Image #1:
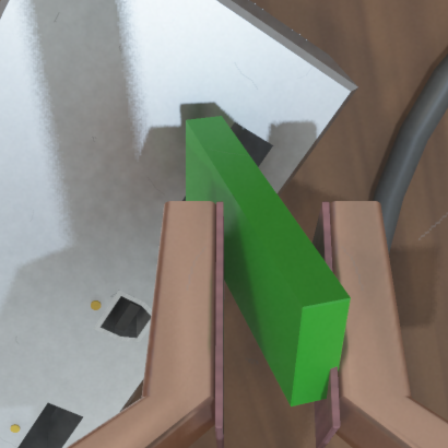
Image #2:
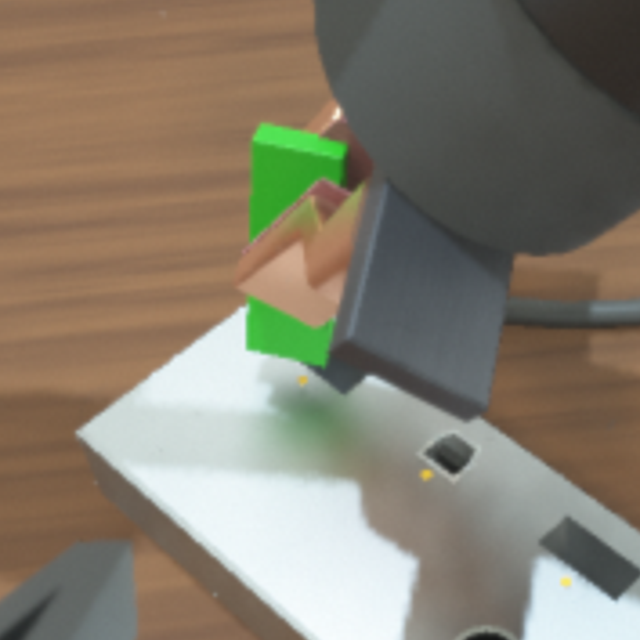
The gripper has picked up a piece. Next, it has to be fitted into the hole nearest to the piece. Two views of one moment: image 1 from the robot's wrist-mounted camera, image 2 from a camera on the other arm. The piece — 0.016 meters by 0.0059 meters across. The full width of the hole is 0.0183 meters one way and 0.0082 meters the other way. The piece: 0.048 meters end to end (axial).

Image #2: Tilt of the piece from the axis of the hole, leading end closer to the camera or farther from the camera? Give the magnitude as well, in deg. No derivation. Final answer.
8 degrees closer

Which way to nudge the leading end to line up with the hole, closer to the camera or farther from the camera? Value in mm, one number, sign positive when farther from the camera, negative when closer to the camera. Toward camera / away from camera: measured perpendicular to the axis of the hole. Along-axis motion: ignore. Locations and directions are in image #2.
2

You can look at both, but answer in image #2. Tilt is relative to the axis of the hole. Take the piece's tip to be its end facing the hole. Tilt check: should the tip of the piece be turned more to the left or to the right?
right

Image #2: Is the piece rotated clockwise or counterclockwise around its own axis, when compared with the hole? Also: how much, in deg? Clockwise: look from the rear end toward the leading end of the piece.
33 degrees counterclockwise
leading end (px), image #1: (202, 162)
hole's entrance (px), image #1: (225, 176)
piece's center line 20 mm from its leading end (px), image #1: (242, 228)
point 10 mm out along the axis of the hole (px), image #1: (232, 199)
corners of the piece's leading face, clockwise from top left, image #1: (185, 119), (221, 115), (218, 201), (185, 206)
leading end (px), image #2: (289, 349)
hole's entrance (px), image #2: (327, 360)
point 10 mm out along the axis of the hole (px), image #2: (322, 328)
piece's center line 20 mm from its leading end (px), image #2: (293, 268)
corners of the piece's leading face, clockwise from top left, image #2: (253, 332), (332, 348), (325, 367), (245, 351)
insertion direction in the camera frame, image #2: [0.03, 0.62, 0.79]
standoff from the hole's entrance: 8 mm
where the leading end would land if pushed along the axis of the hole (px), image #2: (294, 374)
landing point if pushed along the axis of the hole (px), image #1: (198, 145)

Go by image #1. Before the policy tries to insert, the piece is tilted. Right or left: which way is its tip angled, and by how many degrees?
Left, 9 degrees

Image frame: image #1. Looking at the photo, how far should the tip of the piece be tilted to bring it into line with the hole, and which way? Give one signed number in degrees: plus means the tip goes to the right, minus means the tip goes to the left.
9°
